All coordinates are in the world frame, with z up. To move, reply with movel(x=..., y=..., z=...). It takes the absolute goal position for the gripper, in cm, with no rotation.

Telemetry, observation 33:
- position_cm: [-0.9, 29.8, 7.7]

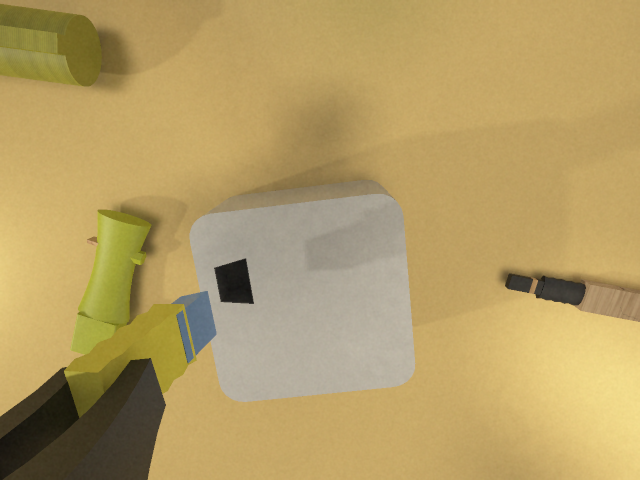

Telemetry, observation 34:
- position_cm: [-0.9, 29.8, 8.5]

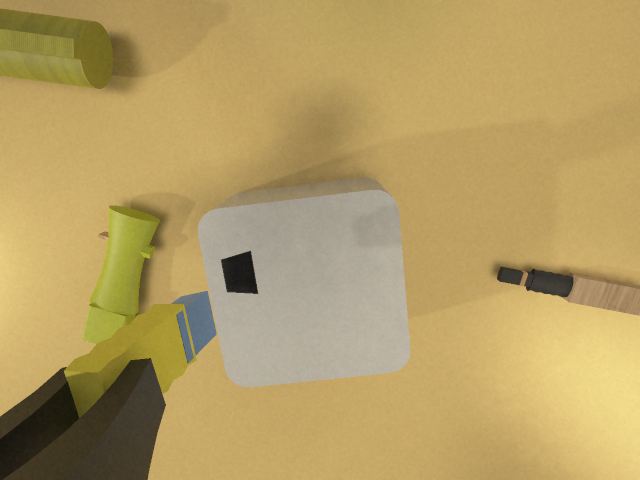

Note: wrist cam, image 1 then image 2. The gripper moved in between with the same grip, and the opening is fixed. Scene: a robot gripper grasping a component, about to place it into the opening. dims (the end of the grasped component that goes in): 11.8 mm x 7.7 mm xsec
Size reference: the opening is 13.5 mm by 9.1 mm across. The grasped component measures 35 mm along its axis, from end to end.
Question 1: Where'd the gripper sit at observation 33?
[-0.9, 29.8, 7.7]

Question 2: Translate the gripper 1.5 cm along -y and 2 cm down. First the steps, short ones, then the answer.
Now at [-0.9, 29.8, 8.5]
Move by [0.0, -1.5, -2.0]
x: -0.9 + 0.0 = -0.9
y: 29.8 - 1.5 = 28.3
z: 8.5 - 2.0 = 6.5
Answer: movel(x=-0.9, y=28.3, z=6.5)
